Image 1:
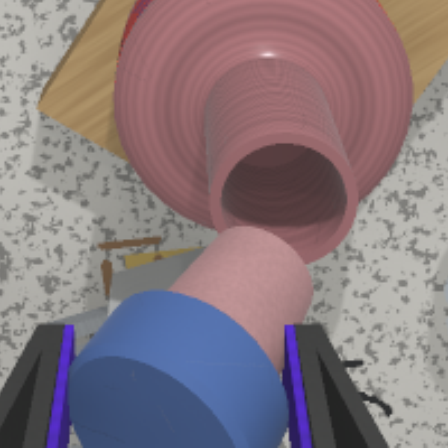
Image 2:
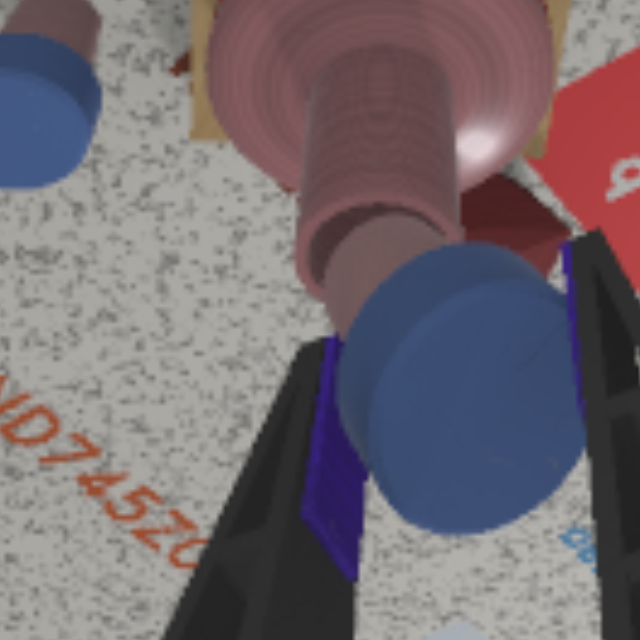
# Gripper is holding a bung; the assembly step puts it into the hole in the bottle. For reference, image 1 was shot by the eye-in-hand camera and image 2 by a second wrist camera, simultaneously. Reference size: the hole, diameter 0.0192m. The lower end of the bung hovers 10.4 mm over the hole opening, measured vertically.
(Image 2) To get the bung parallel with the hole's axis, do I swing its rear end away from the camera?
Yes
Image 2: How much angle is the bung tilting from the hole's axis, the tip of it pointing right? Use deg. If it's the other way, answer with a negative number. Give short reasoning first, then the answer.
Tip at [385, 279]
30 mm back along its center line: [488, 405]
If it were straight, that would be at [383, 513]
The difference has a component of 103.4 px right
At about 10.0 px/mm, that's 103.4 / 10.0 = 10.3 mm
Its rear end leans asin(10.3 / 30) = 20° that way, so its tip points left
Final answer: -20
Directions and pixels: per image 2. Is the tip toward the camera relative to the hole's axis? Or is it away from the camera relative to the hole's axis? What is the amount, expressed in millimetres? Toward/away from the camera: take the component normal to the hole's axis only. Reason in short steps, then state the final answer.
Image 2: tip at [385, 279], hole at [378, 257]
Image 1: tip at [260, 274], hole at [283, 201]
Let g be the gap along the axis, d the offset away from image 2's camera, and s the offset to the right in image 2
s ≈ 1.0 mm
In image 2 it looks 2.5 mm out along the axis: 0.72 g + 0.69 d = 2.5
In image 1 it looks 9.3 mm out along the axis: 0.49 g - 0.67 d - 0.57 s = 9.3
Solving: g = 10.3 mm, d = -7.2 mm
Final answer: 7.2 mm toward
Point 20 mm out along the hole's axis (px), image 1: [299, 276]
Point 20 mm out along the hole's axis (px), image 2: [376, 386]
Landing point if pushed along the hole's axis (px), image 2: [386, 216]
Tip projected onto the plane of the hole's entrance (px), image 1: [254, 236]
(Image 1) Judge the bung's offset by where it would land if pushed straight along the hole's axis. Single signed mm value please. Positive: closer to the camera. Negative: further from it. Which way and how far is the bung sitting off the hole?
-5.0
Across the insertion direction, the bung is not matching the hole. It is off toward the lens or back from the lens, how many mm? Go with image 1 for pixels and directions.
Back from the lens, 5.0 mm.
